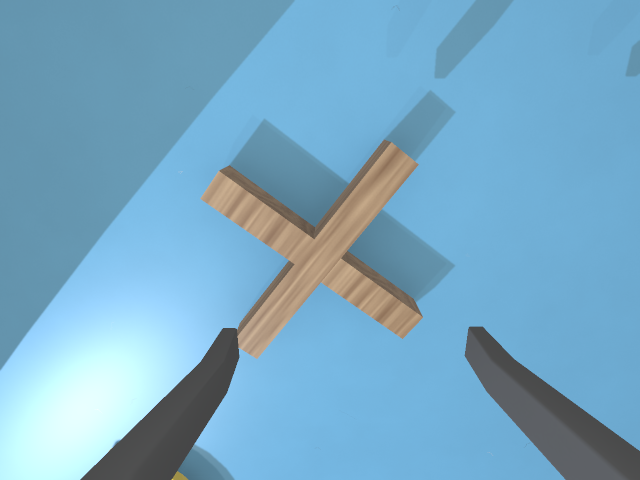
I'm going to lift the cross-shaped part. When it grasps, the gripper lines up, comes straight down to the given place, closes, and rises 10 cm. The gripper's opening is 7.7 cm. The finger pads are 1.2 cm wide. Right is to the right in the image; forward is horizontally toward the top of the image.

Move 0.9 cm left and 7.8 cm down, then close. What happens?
It's held firmly, and lifts cleanly.

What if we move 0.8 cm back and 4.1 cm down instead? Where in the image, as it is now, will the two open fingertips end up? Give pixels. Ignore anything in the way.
[258, 305] and [430, 304]

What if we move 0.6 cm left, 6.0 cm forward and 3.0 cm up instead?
[160, 181] and [528, 178]
